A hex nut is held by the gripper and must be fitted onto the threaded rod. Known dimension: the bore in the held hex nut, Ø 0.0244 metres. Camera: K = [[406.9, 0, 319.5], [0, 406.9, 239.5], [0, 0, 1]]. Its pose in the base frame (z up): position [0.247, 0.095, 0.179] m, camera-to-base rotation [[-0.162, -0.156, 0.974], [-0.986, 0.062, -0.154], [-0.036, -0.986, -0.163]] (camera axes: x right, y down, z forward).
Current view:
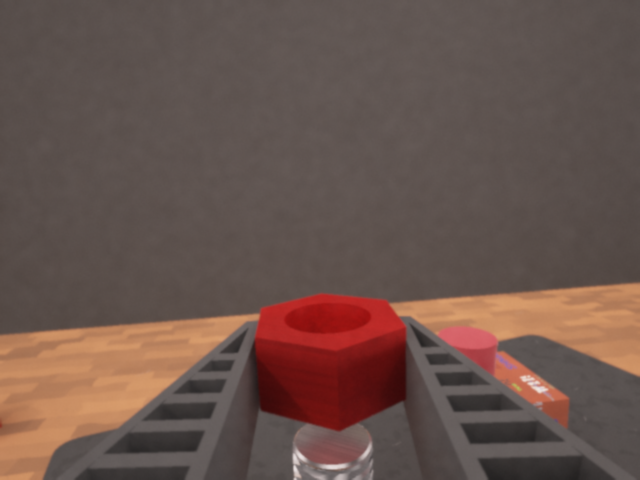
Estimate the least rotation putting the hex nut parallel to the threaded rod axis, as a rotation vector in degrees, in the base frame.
[0, 0, 0]
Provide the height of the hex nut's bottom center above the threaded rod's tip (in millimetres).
17.2 mm
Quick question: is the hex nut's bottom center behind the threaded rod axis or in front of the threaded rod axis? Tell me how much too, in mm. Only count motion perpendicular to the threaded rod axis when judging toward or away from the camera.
Behind, 0.2 mm
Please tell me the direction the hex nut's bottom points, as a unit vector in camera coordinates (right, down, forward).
[0.04, 0.99, 0.16]
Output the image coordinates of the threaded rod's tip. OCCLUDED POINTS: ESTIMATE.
(332, 438)
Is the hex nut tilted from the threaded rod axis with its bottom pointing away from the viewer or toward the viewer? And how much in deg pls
0°
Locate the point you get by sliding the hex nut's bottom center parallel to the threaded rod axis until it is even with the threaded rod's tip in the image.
(332, 438)
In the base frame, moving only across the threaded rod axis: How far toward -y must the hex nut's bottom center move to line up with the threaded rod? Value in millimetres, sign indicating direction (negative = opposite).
0.0
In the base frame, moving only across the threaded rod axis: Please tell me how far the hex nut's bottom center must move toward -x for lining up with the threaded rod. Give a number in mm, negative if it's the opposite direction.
0.2
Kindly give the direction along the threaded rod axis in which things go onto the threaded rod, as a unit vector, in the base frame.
[0.00, 0.00, -1.00]
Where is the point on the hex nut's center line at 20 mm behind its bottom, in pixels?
(327, 318)
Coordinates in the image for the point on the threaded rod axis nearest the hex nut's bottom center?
(330, 384)
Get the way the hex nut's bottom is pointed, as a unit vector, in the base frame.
[0.00, -0.01, -1.00]
